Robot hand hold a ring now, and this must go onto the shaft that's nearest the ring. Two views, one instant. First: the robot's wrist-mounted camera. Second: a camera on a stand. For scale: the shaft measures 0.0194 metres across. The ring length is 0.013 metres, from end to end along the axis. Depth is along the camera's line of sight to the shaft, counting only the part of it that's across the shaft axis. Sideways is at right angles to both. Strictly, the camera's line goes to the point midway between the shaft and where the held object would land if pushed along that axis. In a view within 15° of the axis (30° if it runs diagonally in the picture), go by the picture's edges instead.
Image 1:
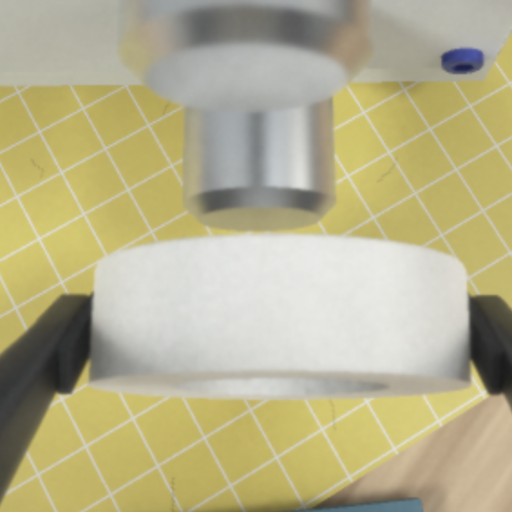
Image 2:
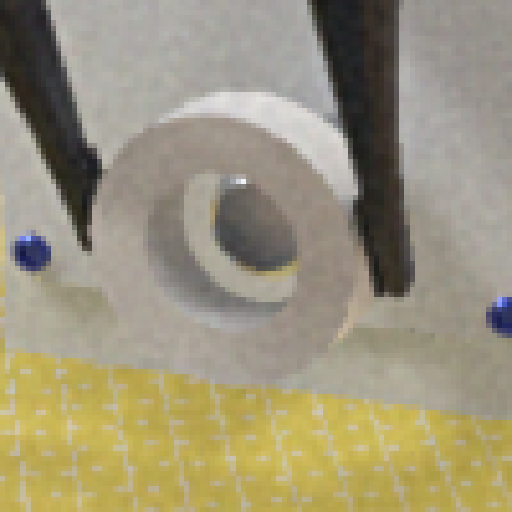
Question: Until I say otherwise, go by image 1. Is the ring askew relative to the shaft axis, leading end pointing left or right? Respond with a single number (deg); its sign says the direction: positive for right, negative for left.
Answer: 1

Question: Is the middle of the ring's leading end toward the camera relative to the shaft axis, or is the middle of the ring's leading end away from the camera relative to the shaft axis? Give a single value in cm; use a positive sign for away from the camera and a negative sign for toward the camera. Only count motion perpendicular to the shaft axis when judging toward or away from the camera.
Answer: -0.3

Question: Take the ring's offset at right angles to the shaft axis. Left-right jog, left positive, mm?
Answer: 3 mm

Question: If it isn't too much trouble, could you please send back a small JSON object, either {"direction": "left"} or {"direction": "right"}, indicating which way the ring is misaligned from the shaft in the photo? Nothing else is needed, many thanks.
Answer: {"direction": "right"}

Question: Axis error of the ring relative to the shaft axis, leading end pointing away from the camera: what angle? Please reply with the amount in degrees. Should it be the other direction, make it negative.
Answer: 2

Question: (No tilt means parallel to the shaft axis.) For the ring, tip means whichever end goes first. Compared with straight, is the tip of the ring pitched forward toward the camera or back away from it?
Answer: The tip is pitched back away from the camera.

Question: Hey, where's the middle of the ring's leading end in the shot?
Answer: (281, 273)

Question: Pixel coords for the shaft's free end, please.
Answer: (259, 220)

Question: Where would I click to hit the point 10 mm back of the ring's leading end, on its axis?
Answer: (280, 357)

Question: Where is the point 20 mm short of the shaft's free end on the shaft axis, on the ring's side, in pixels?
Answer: (260, 383)

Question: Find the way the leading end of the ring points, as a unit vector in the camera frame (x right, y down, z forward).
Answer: [0.00, -0.95, 0.31]

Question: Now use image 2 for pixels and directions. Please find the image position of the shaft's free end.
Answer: (260, 226)

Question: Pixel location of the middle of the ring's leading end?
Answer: (257, 225)

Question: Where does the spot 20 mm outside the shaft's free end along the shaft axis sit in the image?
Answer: (209, 270)

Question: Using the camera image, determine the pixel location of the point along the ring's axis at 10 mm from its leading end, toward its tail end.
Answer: (231, 245)

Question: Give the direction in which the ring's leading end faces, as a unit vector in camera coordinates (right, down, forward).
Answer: [0.25, -0.29, 0.92]

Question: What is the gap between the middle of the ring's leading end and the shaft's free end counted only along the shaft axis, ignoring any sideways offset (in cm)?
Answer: 0.7

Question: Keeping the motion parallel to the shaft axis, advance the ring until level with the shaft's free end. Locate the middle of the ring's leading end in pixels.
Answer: (275, 209)

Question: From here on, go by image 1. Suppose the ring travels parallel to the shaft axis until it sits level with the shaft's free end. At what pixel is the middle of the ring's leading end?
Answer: (280, 214)
